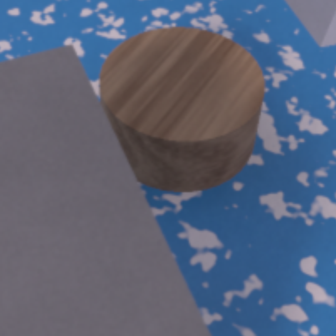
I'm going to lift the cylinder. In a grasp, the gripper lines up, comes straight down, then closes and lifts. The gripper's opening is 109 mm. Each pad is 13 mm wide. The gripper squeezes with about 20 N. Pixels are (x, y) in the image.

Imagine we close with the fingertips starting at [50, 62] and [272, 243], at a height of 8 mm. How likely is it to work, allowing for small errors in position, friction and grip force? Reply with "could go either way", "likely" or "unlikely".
could go either way
